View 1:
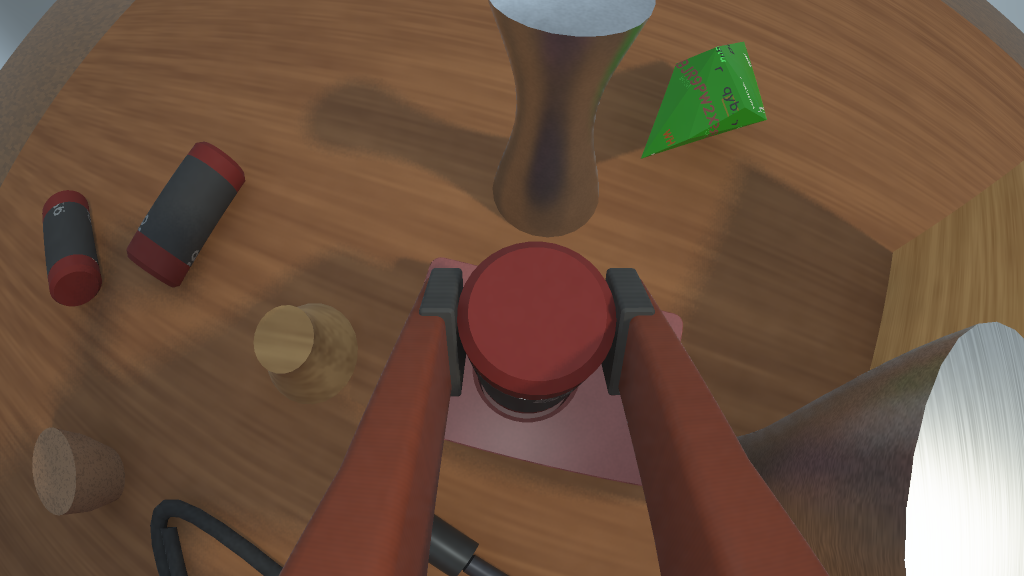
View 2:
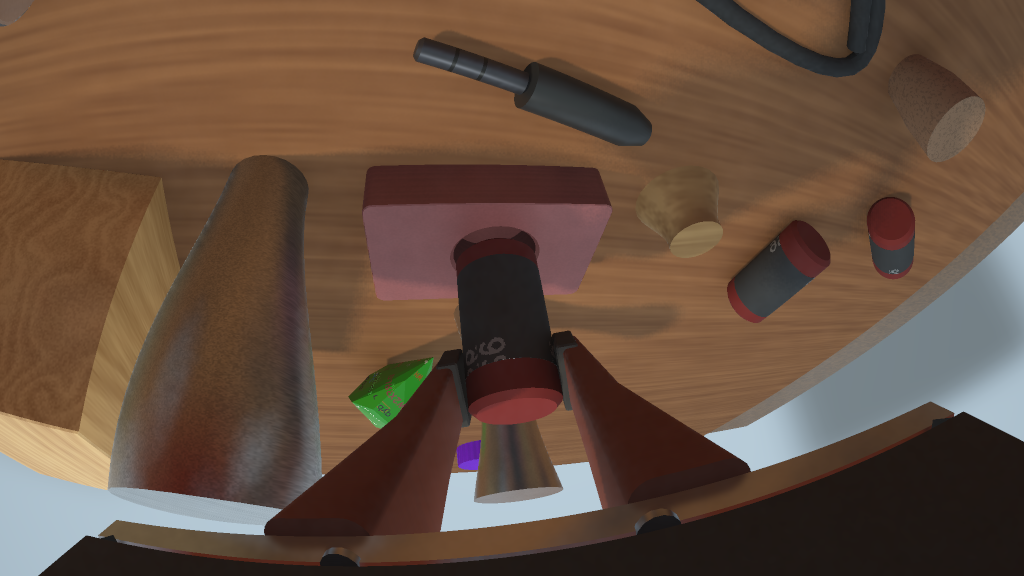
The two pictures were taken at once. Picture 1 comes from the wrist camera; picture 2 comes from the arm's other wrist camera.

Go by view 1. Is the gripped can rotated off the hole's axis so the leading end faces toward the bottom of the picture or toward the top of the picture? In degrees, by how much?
0.0°
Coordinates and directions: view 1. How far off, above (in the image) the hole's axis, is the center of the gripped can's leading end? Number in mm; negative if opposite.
0.5
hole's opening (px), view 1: (527, 367)
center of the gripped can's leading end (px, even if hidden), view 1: (527, 365)
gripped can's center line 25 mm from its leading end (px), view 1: (531, 346)
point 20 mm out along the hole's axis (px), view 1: (530, 354)
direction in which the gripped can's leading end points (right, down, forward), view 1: [0.00, 0.32, 0.95]
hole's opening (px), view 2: (495, 256)
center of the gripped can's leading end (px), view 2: (495, 259)
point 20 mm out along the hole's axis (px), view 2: (502, 307)
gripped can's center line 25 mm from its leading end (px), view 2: (504, 325)
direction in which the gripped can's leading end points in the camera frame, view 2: [-0.13, -0.83, 0.54]
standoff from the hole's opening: 1.2 mm
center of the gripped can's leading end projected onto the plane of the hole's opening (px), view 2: (495, 256)
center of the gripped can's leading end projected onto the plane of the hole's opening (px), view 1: (527, 365)
